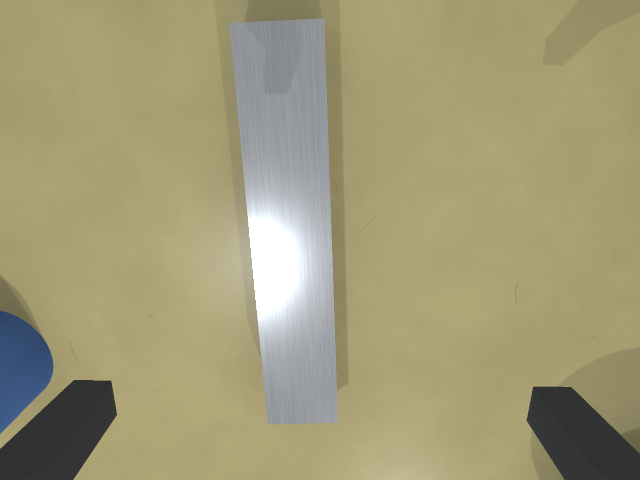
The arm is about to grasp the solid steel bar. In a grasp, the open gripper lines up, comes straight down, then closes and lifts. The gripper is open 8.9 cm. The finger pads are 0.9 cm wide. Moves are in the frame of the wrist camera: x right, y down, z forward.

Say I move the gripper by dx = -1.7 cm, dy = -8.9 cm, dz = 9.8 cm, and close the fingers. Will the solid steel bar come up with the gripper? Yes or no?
No

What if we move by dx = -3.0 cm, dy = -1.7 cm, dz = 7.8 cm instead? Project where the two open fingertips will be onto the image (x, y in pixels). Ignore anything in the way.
[134, 281] and [355, 284]

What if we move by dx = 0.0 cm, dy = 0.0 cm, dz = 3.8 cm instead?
[175, 350] and [466, 354]
